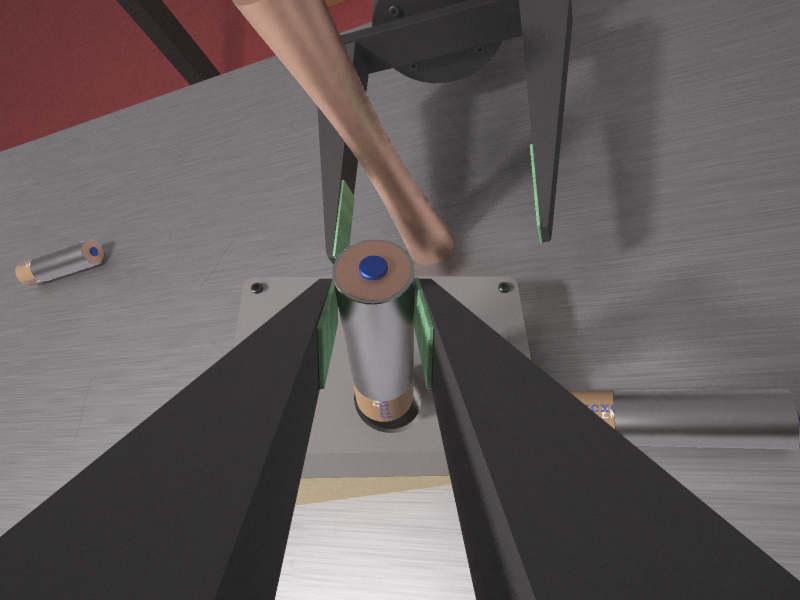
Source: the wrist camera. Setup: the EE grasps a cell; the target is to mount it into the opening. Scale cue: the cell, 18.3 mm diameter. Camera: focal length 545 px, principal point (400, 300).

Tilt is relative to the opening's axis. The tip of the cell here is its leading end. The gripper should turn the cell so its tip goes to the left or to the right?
So the tip goes to the left.

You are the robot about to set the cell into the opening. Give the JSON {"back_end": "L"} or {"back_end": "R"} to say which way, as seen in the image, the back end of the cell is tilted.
{"back_end": "L"}

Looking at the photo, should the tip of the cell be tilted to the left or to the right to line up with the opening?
To the left.

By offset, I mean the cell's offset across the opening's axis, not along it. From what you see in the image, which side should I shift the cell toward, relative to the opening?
The right

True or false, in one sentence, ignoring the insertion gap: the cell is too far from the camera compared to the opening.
False, it is not too far from the camera.

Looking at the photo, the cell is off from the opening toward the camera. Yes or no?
Yes

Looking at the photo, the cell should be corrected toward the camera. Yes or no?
No

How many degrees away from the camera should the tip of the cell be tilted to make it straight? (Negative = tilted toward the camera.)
2°

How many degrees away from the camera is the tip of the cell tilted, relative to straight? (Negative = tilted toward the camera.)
-2°

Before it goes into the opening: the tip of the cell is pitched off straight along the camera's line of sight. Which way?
Toward the lens
